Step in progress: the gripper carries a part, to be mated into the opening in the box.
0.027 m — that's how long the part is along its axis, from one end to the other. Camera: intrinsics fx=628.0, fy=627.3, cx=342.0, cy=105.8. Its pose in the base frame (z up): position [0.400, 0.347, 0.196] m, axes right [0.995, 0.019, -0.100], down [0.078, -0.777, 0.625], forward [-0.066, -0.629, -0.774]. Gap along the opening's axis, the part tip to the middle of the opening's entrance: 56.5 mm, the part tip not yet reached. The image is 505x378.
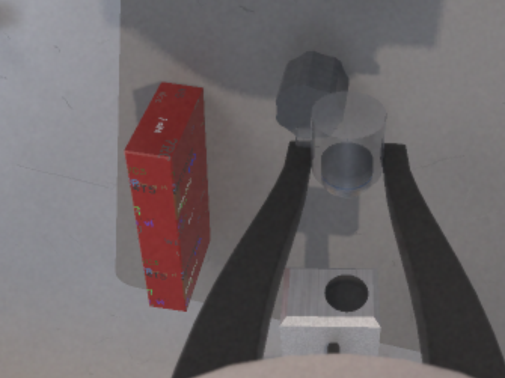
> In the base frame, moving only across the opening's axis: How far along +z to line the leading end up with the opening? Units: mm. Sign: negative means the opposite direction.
1.5
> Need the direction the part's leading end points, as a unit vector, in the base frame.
[0.00, -1.00, 0.01]
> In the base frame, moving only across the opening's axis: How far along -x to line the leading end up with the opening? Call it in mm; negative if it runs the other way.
-1.5
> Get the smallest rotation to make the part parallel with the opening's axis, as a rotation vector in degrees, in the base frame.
[0, 0, 0]
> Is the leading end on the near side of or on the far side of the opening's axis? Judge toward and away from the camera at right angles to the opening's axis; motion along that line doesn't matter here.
Far side
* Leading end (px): [346, 179]
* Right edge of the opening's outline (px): [368, 293]
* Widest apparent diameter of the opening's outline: 44 px
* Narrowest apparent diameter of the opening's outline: 37 px
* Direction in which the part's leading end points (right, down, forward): [-0.02, 0.78, 0.62]
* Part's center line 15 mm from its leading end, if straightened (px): [347, 144]
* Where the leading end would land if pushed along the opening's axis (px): [342, 289]
